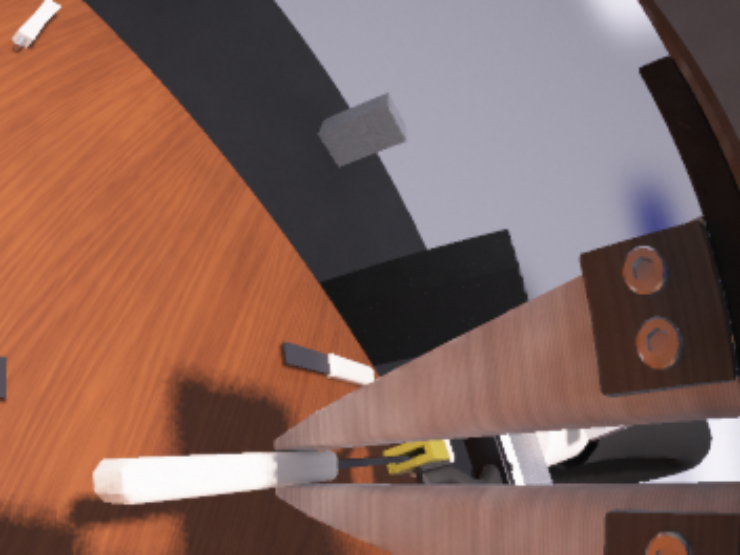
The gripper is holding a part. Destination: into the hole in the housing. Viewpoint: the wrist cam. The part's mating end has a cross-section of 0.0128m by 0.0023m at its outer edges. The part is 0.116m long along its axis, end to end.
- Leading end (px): (395, 459)
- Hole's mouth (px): (408, 455)
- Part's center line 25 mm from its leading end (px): (362, 461)
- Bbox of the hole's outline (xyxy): [392, 445, 424, 464]
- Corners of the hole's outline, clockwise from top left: (392, 456), (422, 445), (424, 453), (394, 464)
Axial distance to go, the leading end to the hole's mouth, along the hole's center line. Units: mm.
Hard to tell from this far: probably 17 to 38 mm. A closer look would settle it.
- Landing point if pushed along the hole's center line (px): (411, 459)
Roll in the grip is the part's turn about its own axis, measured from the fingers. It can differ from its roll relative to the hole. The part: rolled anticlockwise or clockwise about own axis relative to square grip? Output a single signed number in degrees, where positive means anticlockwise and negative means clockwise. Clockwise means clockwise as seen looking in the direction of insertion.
0
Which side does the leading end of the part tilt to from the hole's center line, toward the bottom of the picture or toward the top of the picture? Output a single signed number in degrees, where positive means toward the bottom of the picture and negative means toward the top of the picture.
-3
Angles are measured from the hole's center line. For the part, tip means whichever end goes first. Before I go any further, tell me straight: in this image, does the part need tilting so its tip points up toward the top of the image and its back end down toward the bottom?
No
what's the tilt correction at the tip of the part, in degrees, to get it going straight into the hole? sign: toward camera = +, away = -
-6°
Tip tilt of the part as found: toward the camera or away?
As found, the tip is tilted 6° toward the camera.
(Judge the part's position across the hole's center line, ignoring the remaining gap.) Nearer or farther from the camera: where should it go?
farther
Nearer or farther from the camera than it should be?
nearer
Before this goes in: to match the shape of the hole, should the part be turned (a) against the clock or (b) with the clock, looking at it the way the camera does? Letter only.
a
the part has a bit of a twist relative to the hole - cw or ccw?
cw
